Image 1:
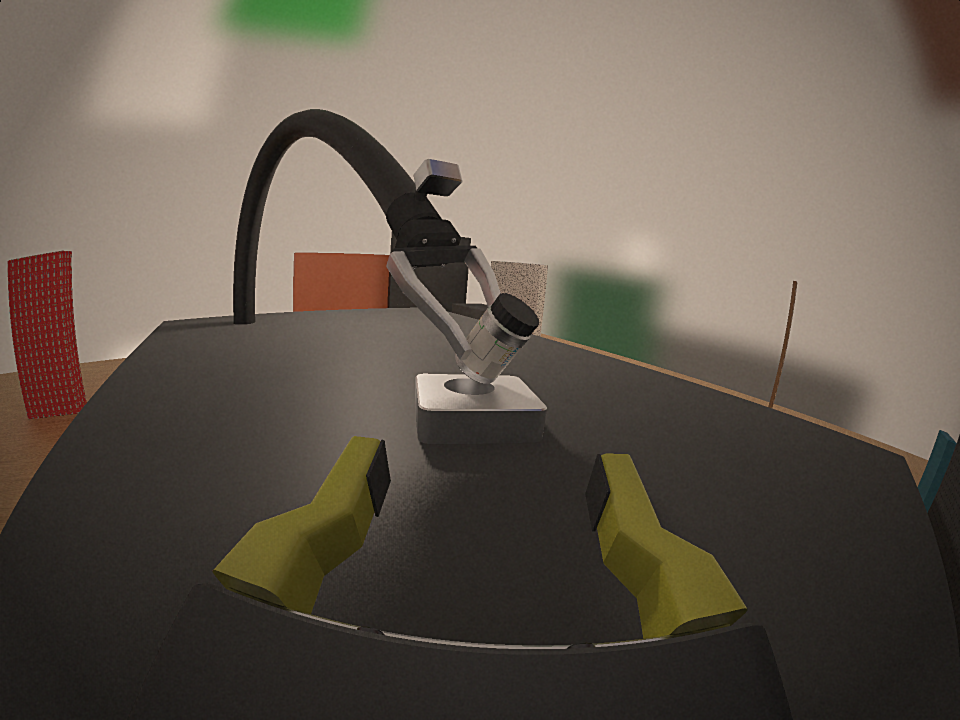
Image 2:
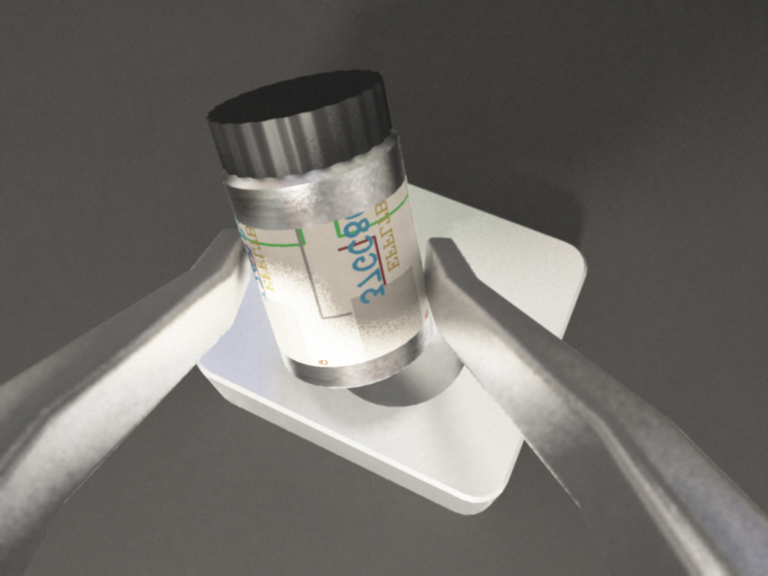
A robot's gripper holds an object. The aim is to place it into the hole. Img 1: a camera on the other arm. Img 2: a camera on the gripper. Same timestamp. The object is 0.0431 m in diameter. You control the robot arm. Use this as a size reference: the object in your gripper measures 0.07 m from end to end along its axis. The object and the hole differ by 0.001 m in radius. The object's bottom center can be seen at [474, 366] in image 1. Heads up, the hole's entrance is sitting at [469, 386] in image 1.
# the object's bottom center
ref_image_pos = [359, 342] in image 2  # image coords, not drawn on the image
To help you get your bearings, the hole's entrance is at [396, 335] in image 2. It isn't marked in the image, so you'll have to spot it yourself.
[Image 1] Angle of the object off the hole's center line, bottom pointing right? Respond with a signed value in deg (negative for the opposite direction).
-27
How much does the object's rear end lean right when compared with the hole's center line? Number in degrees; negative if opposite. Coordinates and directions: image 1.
27
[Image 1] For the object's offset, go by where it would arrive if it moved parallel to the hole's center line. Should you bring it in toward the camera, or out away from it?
In toward the camera
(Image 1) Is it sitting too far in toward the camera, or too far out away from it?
Too far out away from it
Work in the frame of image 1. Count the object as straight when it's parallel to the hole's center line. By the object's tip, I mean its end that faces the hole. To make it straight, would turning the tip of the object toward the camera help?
Yes
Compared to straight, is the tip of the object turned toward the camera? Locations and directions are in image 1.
No
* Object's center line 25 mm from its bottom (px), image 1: [489, 347]
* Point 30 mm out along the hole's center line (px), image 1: [471, 353]
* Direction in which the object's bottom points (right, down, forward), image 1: [-0.52, 0.67, 0.52]
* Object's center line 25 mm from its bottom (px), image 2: [339, 266]
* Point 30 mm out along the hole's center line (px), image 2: [395, 293]
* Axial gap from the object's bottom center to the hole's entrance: 14 mm
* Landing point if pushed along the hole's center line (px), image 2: [362, 360]
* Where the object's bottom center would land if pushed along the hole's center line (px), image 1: [473, 382]
